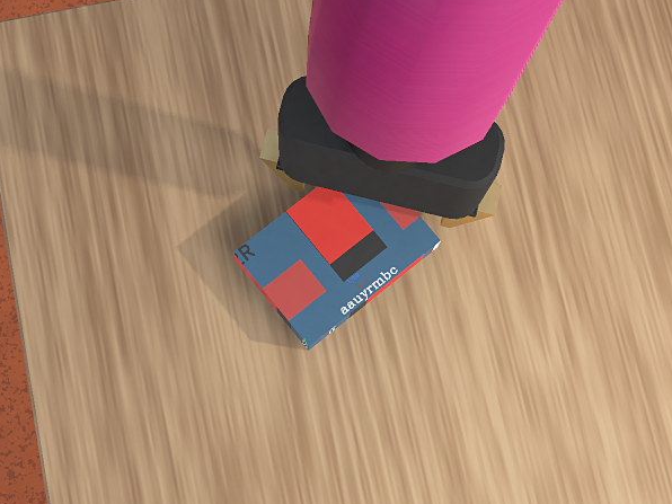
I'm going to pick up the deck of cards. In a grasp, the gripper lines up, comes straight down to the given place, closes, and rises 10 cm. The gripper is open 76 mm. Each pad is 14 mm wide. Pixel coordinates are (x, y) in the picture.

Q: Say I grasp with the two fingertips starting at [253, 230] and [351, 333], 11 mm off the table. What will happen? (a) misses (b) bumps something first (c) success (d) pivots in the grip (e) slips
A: c
